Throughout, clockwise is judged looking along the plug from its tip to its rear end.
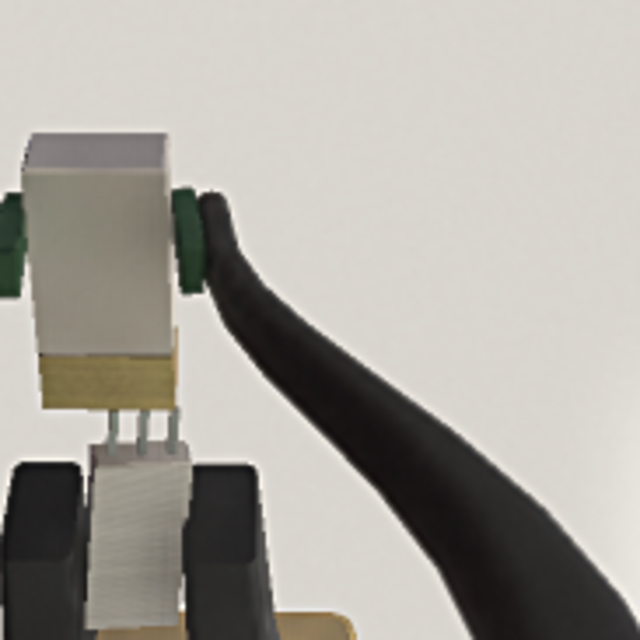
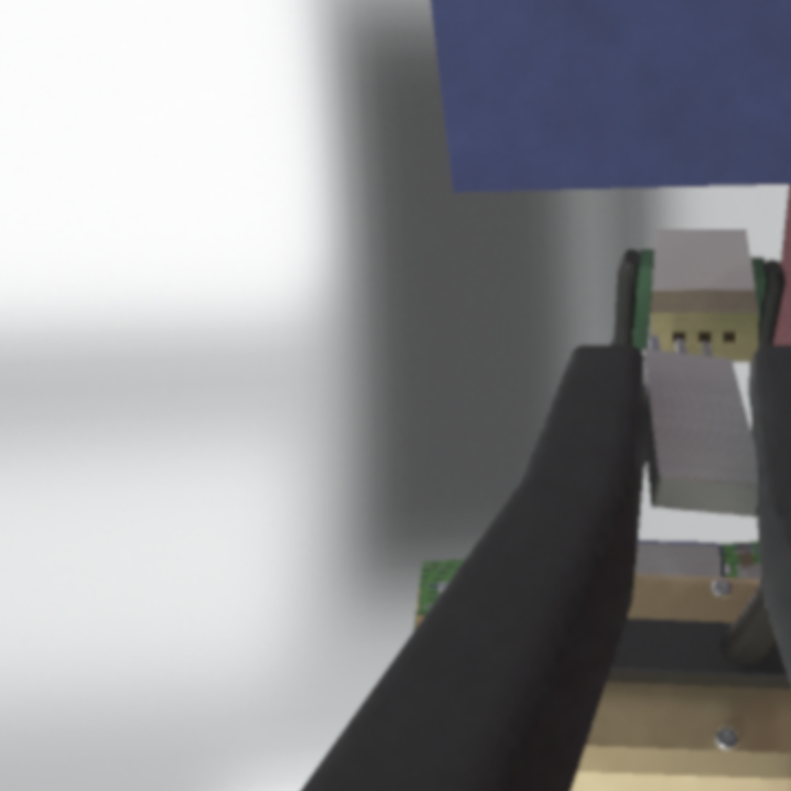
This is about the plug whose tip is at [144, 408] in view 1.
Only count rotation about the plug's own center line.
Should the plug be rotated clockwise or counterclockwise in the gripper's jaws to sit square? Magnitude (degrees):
clockwise, 12.0°
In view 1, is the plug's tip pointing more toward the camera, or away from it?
toward
